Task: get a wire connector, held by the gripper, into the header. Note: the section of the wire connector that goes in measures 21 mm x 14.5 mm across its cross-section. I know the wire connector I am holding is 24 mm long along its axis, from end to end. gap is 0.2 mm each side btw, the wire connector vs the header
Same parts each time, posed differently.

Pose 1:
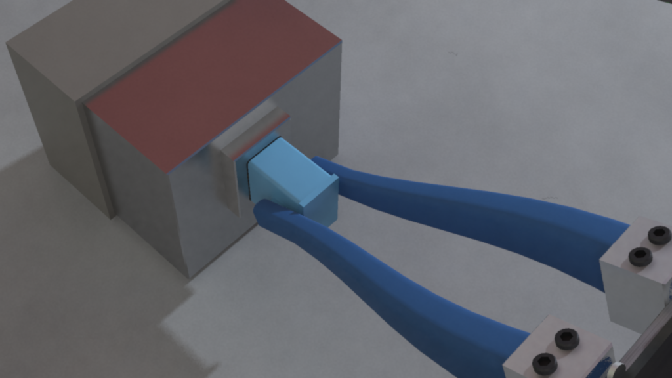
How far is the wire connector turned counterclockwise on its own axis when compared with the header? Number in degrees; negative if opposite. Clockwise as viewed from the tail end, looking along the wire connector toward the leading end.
0
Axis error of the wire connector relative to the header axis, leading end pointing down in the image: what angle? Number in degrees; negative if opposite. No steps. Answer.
0
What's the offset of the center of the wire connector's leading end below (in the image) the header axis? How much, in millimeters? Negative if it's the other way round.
0.0
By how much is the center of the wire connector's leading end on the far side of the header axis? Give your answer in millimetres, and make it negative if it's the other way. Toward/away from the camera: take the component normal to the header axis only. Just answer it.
0.0
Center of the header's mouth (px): [265, 168]
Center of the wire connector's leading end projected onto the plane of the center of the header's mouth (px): [265, 168]

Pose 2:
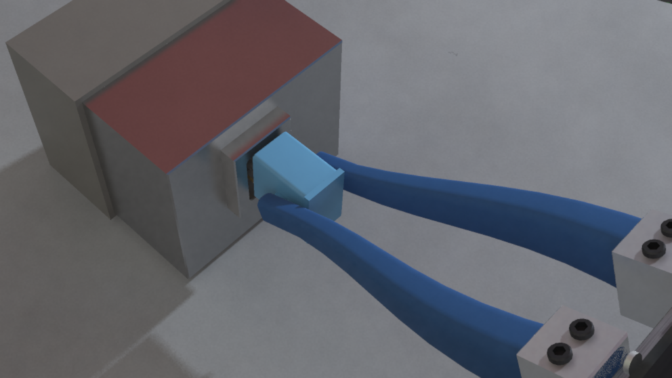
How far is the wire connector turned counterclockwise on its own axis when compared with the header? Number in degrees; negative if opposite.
-2
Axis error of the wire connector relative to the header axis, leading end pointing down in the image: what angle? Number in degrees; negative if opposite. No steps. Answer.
0
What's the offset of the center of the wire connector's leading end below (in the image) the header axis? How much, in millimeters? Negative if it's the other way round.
-2.1
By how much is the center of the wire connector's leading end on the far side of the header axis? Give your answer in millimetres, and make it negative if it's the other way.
-2.0
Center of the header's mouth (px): [265, 168]
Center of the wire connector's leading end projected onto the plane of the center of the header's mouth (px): [267, 162]

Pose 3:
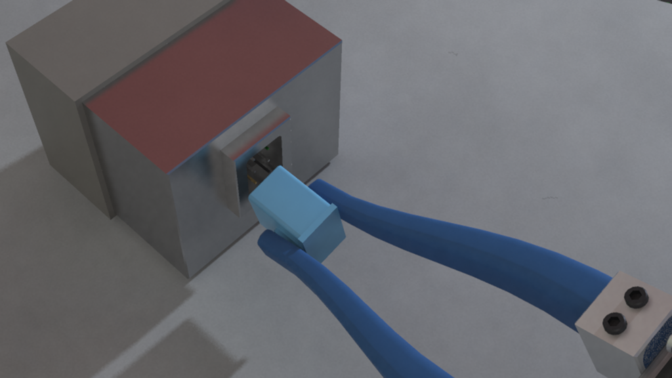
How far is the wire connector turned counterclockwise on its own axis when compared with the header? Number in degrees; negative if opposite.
12
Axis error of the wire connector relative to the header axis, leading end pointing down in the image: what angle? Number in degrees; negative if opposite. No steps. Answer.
0
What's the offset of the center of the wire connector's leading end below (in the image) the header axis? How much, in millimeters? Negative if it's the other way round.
5.5
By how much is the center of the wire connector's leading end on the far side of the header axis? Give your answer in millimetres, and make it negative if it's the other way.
4.0
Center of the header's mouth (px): [265, 168]
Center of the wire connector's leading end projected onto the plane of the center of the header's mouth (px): [258, 186]

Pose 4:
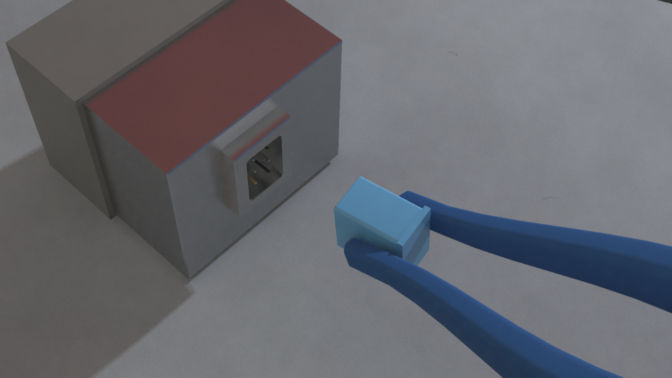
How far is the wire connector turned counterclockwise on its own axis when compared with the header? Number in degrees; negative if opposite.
3
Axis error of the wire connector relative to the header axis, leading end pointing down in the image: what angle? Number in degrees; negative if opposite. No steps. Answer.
9
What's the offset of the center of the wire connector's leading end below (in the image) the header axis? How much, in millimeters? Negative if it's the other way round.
-5.7
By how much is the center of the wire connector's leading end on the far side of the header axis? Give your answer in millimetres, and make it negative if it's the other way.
0.8
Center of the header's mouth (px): [265, 168]
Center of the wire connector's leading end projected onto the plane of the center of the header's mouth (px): [277, 155]

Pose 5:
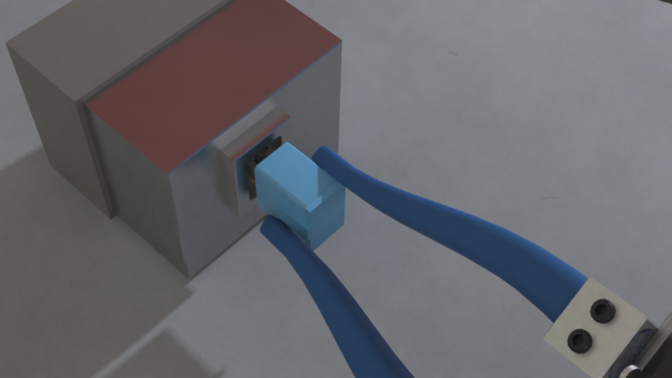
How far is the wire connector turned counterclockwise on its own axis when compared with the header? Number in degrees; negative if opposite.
0
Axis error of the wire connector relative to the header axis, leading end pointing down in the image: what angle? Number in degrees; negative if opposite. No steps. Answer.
0
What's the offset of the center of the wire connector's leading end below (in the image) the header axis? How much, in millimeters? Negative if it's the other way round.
-0.1
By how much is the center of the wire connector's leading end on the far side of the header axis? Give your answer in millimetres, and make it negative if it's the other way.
0.0
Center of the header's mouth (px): [265, 168]
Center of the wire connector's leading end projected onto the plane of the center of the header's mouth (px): [265, 168]

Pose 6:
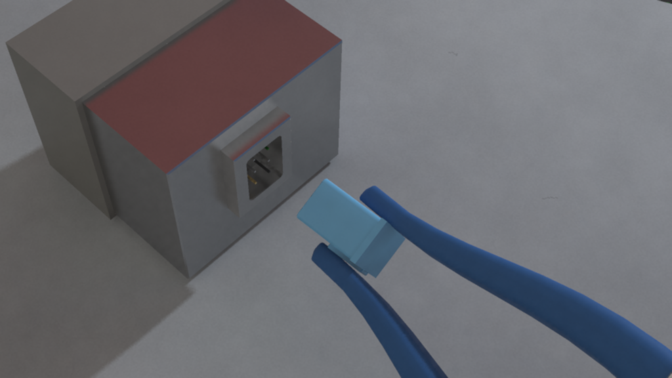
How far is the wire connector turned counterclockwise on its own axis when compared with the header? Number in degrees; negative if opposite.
27
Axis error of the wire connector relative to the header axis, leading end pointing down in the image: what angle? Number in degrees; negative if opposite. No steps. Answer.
1
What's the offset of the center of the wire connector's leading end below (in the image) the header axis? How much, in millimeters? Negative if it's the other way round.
-1.9
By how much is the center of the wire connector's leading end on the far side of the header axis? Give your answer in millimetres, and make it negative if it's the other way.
-0.8
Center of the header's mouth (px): [265, 168]
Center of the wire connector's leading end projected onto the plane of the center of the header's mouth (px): [268, 163]

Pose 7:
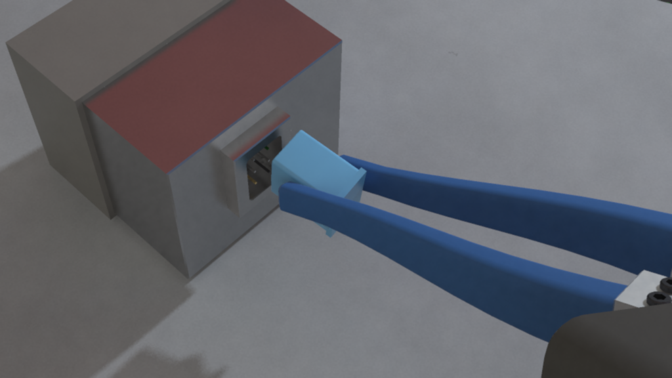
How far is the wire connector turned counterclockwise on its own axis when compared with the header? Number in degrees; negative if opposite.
5
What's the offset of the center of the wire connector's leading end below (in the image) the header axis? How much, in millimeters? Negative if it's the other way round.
-5.9
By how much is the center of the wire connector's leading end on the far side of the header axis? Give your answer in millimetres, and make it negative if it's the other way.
-3.8
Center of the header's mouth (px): [265, 168]
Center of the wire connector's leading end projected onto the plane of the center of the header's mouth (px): [272, 150]

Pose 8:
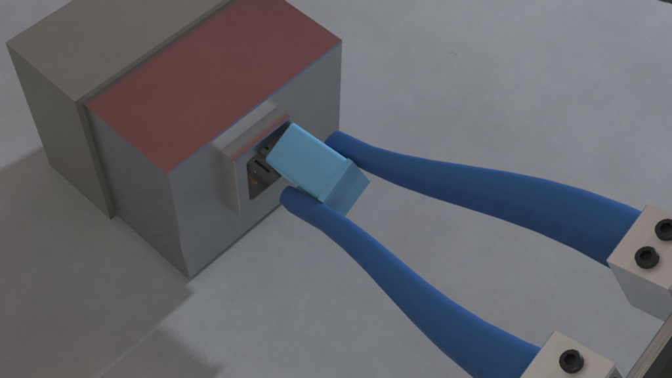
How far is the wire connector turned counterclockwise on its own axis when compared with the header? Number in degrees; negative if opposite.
25
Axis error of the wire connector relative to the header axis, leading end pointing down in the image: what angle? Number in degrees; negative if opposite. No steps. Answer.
3
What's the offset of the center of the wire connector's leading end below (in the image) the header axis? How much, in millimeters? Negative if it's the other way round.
-9.0
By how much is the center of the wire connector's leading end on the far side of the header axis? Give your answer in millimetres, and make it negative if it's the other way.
1.3
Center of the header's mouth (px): [265, 168]
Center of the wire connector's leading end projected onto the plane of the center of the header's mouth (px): [284, 147]
